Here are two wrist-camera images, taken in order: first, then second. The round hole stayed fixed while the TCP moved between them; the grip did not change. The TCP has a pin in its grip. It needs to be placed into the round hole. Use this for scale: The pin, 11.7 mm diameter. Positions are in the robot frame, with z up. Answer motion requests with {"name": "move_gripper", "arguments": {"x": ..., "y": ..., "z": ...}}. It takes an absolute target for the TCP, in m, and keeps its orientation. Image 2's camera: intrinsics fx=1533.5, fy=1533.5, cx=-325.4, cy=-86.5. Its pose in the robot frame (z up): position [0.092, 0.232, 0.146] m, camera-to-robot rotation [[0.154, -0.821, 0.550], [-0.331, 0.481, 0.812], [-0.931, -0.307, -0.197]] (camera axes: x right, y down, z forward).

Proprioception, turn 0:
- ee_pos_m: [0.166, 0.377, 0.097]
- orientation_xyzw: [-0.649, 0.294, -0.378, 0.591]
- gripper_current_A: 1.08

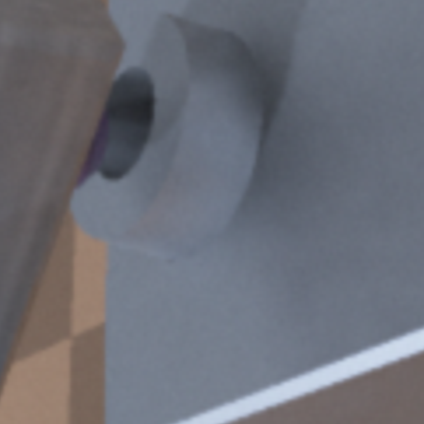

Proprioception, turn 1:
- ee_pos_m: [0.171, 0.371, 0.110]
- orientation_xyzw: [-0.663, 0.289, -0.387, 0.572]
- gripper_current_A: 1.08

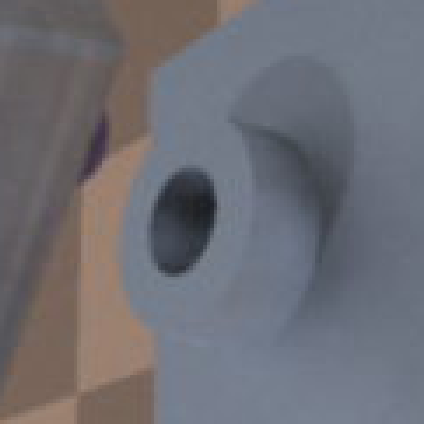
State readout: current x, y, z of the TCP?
[0.171, 0.371, 0.110]
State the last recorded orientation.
[-0.663, 0.289, -0.387, 0.572]
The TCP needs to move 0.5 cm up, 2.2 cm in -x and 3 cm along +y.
{"name": "move_gripper", "arguments": {"x": 0.149, "y": 0.401, "z": 0.115}}
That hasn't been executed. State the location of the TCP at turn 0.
[0.166, 0.377, 0.097]
